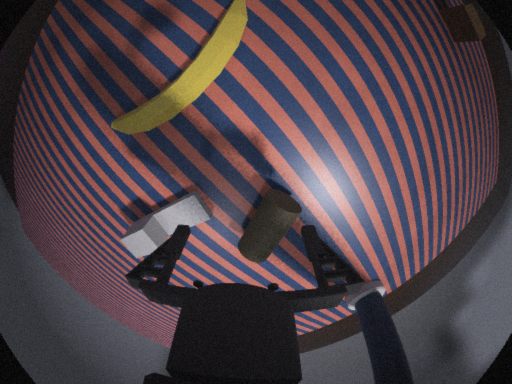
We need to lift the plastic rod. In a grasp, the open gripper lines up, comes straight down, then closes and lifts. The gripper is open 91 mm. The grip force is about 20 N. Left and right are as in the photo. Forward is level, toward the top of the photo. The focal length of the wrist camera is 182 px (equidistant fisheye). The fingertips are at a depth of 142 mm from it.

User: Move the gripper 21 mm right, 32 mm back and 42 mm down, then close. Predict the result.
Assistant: It's held firmly, and lifts cleanly.

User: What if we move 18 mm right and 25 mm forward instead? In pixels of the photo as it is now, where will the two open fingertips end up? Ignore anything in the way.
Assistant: (206, 203) and (327, 202)

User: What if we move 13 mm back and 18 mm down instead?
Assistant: (198, 227) and (295, 227)

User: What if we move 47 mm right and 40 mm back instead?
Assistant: (248, 263) and (340, 258)
